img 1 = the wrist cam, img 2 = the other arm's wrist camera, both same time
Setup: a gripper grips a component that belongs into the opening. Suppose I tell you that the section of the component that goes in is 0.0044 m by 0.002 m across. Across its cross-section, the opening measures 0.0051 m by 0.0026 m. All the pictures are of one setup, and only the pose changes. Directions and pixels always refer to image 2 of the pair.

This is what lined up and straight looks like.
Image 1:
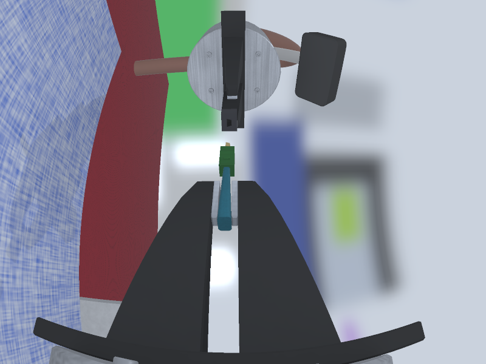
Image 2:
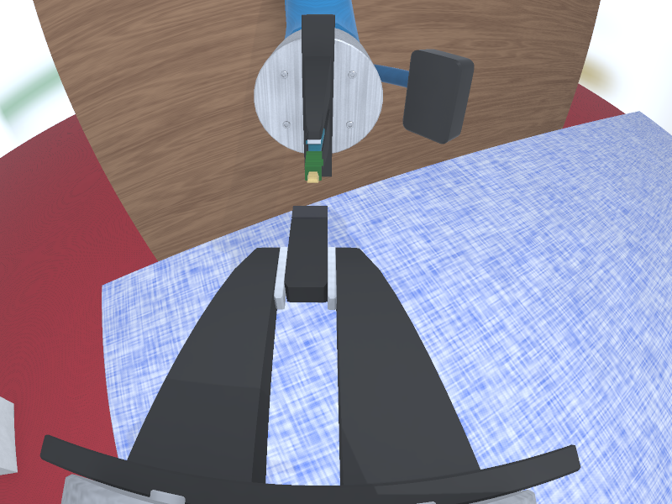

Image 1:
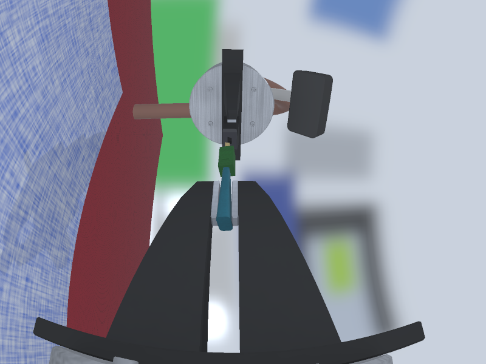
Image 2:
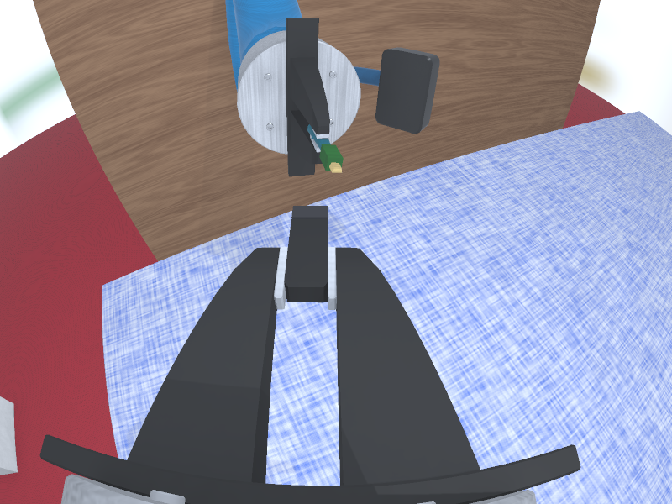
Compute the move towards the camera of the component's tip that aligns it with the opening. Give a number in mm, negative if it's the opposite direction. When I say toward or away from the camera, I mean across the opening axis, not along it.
0.7
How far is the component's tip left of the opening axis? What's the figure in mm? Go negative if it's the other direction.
-9.7
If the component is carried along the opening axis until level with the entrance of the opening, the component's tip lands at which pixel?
(339, 217)

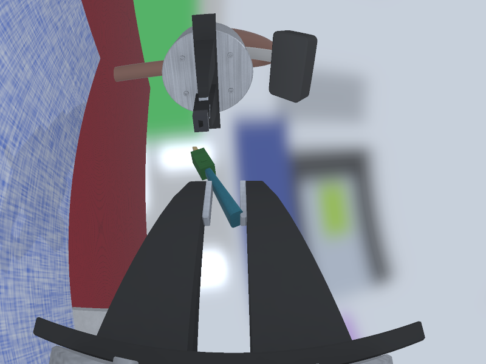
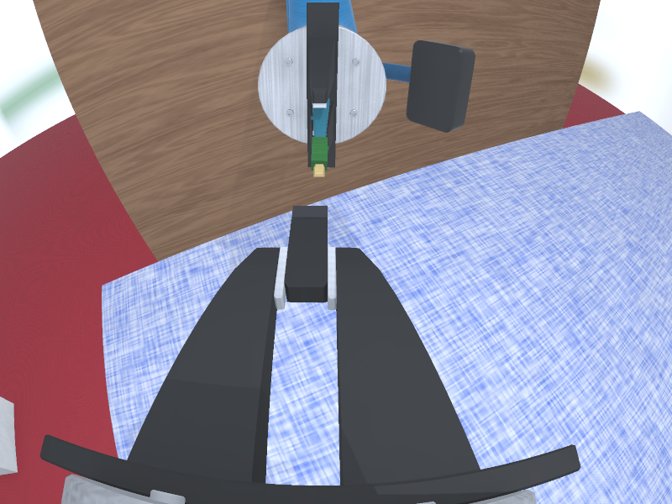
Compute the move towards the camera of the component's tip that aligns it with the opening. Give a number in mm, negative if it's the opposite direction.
1.4
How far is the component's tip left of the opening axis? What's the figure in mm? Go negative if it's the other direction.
-2.4
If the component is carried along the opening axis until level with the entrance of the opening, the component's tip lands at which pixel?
(317, 219)

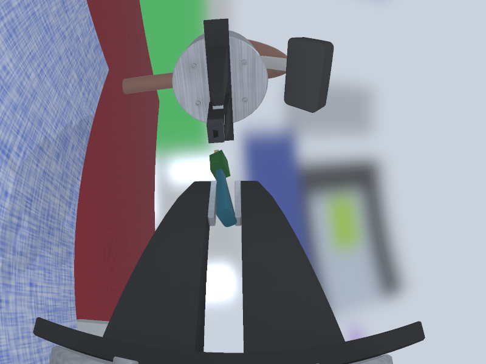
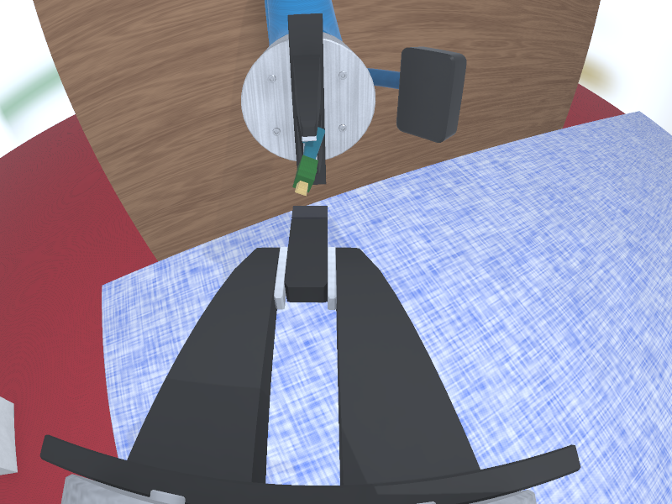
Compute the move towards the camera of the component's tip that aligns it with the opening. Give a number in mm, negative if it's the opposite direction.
-0.6
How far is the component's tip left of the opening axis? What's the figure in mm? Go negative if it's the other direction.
3.8
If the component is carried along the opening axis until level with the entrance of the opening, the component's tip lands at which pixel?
(299, 213)

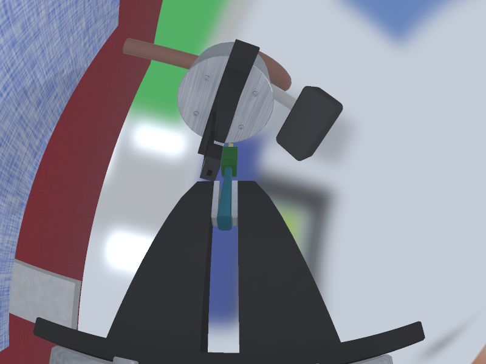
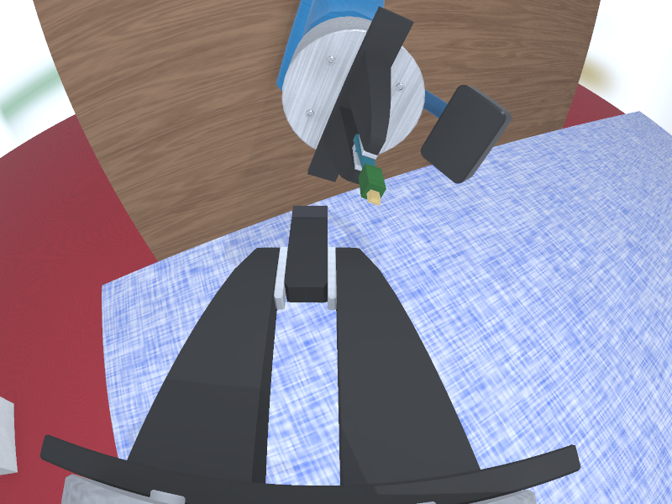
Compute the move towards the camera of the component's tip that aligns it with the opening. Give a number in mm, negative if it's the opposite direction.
-3.5
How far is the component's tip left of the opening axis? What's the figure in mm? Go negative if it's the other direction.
-21.5
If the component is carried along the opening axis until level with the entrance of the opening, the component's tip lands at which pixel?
(375, 203)
